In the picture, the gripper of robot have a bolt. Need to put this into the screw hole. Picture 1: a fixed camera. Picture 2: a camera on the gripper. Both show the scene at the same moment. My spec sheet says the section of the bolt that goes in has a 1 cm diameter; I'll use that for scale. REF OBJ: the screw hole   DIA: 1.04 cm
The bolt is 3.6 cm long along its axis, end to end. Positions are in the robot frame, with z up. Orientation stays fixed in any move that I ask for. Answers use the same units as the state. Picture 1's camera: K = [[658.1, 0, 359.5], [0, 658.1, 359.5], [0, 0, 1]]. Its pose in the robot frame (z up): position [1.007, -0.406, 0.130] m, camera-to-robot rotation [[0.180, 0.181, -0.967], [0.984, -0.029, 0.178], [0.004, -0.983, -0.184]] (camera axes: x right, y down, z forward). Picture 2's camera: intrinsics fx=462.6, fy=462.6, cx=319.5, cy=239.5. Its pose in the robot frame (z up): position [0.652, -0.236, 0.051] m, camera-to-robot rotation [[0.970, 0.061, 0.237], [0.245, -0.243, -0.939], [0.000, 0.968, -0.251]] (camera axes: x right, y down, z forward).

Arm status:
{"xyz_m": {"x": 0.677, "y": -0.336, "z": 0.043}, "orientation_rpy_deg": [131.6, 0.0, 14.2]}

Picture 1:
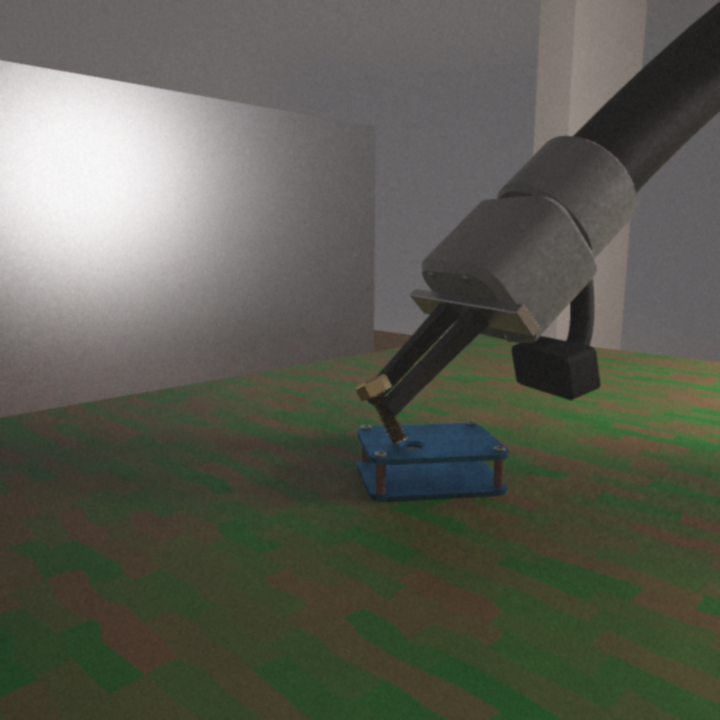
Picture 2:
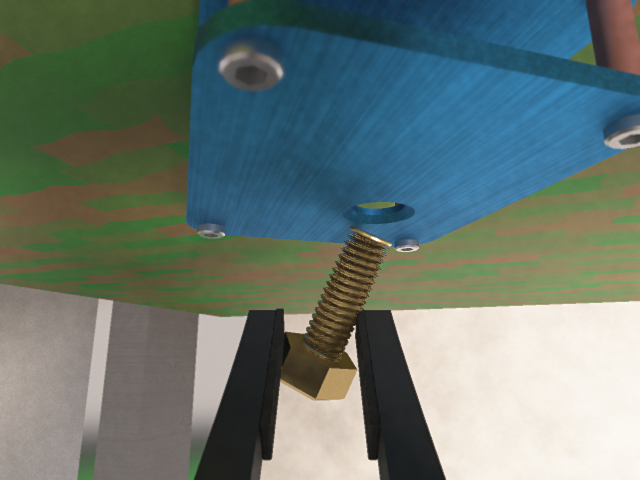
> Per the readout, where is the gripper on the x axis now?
0.677
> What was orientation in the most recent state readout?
[131.6, 0.0, 14.2]
